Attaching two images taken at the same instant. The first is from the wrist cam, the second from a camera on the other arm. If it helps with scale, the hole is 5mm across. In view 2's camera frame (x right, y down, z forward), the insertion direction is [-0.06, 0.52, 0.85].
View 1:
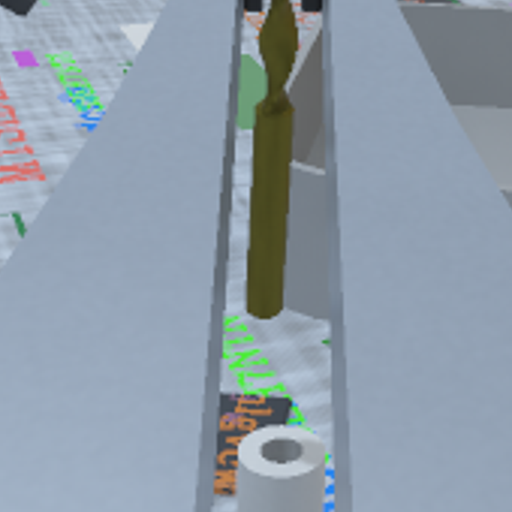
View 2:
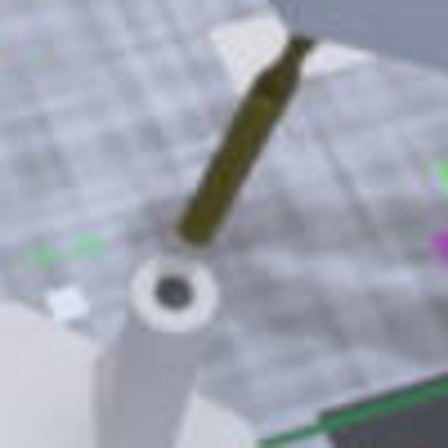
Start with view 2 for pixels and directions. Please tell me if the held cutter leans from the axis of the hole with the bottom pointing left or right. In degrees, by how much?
Left, 9°
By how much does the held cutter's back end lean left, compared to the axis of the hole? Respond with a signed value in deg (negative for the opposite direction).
-9
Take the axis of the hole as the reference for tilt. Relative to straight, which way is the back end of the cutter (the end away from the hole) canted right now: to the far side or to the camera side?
Far side
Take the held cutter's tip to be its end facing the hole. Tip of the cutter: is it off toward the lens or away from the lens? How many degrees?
Toward the lens, 4°
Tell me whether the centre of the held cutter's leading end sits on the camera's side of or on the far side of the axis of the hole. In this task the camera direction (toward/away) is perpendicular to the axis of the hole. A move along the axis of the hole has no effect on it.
Camera's side
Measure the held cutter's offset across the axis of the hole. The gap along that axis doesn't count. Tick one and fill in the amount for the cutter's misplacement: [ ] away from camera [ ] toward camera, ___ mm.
Toward camera, 2 mm
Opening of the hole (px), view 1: [281, 450]
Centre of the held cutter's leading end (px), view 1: [263, 309]
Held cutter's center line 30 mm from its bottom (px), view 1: [276, 73]
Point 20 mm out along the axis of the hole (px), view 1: [284, 288]
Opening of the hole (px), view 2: [174, 293]
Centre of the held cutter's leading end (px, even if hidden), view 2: [194, 232]
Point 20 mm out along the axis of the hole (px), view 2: [197, 202]
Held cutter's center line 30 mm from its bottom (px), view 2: [284, 66]
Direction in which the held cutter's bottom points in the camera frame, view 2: [-0.22, 0.54, 0.81]
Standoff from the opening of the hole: 17 mm
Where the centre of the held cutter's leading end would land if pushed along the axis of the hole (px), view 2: [174, 310]
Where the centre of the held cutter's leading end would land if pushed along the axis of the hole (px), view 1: [261, 450]
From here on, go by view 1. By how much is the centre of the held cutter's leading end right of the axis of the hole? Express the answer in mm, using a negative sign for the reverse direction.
-2
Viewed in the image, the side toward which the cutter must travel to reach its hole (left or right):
Right
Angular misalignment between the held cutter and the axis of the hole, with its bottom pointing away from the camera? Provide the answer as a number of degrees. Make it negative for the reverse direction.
9
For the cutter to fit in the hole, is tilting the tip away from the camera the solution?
No
